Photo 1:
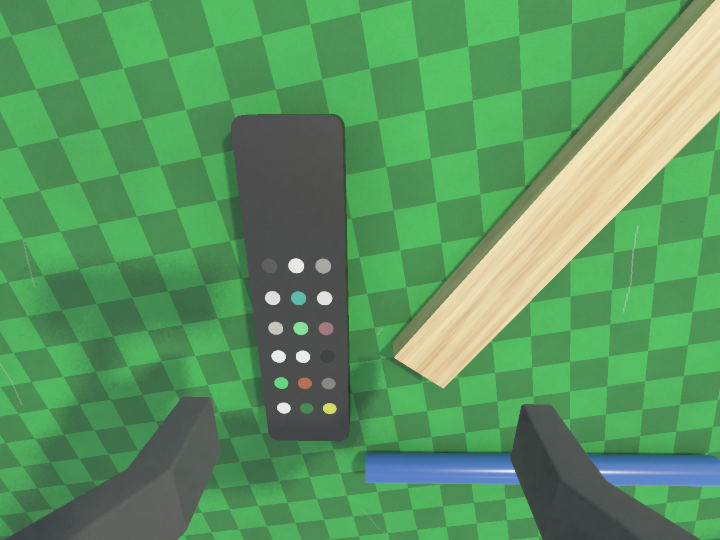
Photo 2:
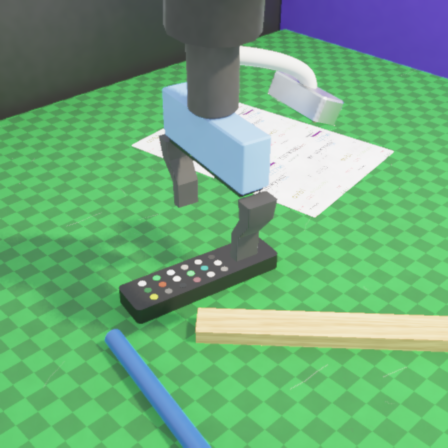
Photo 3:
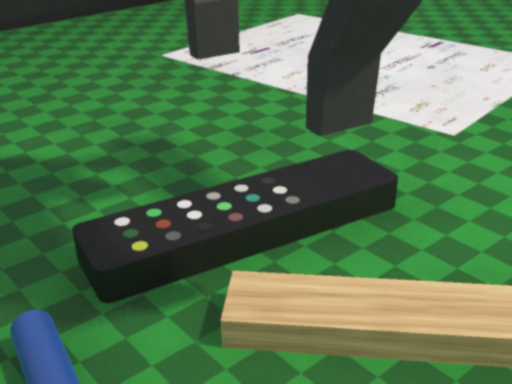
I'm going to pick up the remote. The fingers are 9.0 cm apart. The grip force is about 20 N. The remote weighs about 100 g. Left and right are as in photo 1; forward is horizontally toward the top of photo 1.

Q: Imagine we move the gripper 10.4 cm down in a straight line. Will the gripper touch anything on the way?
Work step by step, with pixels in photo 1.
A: Path of the gripper's tip: (364, 429) to (367, 285)
Height above the table: 8.8 cm to -1.6 cm
After 7.1 cm, a finger hits the remote at (272, 332).
Answer: Yes.
